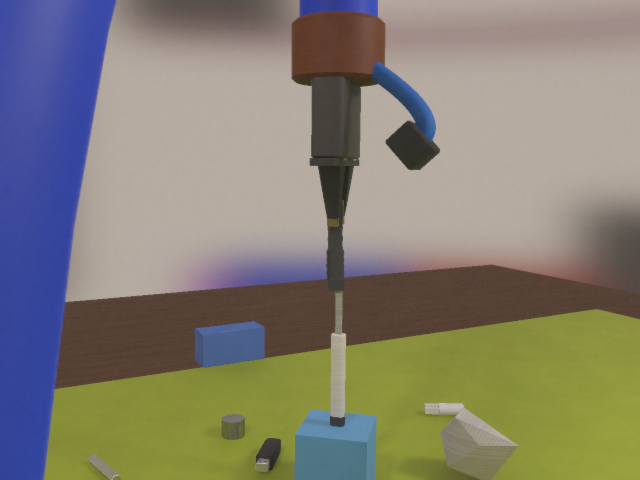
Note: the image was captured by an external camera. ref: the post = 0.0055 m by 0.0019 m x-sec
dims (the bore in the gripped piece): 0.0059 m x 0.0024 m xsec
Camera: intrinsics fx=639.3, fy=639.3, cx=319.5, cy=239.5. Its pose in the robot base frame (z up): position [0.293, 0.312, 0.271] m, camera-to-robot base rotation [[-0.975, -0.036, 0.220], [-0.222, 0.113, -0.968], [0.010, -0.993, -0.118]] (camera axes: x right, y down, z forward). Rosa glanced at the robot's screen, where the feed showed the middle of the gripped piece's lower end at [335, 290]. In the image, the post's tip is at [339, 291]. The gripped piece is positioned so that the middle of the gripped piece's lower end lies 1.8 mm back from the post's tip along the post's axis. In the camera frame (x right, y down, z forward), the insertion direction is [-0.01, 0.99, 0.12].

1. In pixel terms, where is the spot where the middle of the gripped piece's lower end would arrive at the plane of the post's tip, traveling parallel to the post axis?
[335, 292]

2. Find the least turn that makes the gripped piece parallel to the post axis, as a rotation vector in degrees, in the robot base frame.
[-10, -3, 0]

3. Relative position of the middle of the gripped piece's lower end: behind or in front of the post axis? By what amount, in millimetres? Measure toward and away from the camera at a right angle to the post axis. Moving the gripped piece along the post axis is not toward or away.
Can't tell exactly from this view: somewhere between 8.0 mm in front and 9.0 mm behind. I'd look again from closer, or from another side.

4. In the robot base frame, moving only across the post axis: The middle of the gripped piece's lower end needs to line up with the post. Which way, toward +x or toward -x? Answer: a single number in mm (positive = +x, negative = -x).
-2.5

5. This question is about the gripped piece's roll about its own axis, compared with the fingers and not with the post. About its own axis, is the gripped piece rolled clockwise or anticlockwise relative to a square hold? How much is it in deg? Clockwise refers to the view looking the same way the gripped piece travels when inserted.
Unclear from this view: somewhere between 8° anticlockwise and 39° anticlockwise. A closer look or another angle would help.

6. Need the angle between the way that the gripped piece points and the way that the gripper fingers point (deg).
10°

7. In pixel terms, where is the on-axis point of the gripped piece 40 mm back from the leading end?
[335, 240]

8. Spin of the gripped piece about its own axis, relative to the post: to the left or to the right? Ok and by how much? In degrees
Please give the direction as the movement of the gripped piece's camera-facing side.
Hard to tell from this view: probably between 2° left and 30° right. I'd look again from closer, or from another side.

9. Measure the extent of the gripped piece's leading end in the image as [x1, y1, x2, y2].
[326, 289, 344, 290]

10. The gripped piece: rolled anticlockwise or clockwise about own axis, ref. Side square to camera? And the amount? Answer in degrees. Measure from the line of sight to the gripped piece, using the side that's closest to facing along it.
Unclear from this view: somewhere between 0° and 31° anticlockwise. I'd look again from closer, or from another side.

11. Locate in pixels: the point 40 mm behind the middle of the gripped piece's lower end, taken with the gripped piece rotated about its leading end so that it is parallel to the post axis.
[336, 241]

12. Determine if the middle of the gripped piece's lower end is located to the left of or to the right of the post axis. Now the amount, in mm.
left, 3.1 mm

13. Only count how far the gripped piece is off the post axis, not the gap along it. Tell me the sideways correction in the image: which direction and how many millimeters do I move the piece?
Right, 3.1 mm

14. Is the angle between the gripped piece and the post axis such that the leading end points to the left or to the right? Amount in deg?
right, 1°

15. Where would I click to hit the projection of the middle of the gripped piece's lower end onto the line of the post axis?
[339, 289]

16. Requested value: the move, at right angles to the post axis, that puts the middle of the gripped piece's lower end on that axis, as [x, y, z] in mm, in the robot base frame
[-2.5, -3.1, 0.0]

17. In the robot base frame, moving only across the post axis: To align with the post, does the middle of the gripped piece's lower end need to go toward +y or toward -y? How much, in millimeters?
Unclear from this view: somewhere between 10.0 mm -y and 3.0 mm +y. A closer look or another angle would help.

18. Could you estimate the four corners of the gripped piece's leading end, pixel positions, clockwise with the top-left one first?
[326, 290], [341, 289], [344, 290], [329, 290]

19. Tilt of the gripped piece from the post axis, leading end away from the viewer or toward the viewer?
toward

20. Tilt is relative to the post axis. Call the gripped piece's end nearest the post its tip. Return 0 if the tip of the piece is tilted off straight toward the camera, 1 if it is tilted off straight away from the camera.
0
